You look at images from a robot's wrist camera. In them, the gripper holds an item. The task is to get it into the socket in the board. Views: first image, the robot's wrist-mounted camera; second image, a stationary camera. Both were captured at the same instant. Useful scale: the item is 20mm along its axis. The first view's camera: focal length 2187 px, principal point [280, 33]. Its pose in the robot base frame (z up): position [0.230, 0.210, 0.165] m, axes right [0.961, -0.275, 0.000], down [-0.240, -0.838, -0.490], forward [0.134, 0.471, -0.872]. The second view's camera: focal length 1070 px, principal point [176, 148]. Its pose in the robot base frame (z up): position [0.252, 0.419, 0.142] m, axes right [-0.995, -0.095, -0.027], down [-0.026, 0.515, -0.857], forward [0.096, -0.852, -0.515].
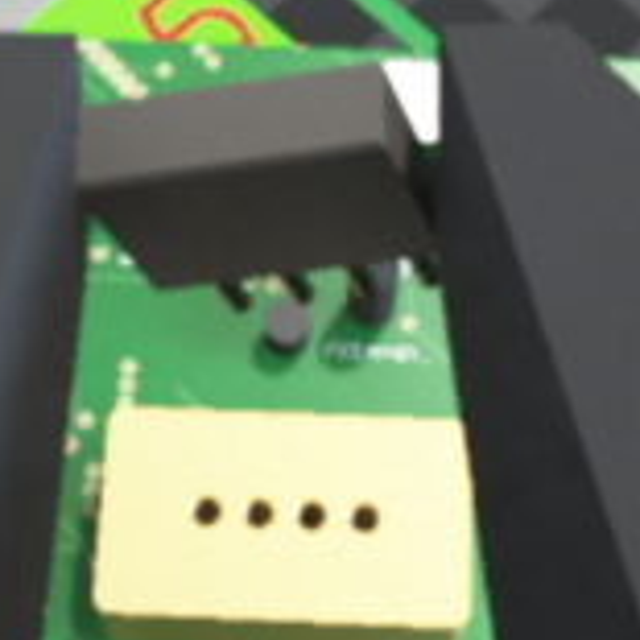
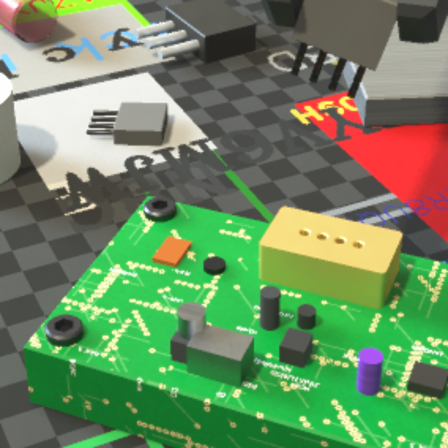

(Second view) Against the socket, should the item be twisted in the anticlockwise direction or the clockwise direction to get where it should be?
clockwise
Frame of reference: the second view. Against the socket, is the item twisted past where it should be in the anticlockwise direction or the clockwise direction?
anticlockwise
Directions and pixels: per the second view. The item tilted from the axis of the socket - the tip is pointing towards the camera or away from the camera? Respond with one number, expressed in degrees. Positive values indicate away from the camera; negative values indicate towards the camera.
4.1
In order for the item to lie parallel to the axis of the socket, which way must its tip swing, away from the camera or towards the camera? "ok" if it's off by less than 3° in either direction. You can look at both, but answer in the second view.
towards
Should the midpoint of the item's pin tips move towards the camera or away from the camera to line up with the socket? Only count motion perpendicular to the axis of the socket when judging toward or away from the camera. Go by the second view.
away
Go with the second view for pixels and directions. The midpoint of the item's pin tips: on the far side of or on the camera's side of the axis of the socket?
camera's side
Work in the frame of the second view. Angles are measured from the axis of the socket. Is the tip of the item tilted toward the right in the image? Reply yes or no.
no
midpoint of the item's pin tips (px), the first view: [334, 290]
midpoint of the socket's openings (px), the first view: [285, 514]
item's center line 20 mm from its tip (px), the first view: [224, 124]
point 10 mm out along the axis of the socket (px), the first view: [285, 466]
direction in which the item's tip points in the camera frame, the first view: [0.27, 0.48, 0.83]
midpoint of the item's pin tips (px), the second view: [322, 84]
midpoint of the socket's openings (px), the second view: [331, 238]
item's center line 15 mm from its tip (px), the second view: [350, 10]
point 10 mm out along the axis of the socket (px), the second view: [333, 194]
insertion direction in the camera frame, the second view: [0.03, 0.86, 0.52]
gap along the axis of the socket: 33.3 mm
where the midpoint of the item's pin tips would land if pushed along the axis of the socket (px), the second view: [314, 242]
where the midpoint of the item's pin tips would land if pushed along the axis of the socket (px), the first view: [324, 482]
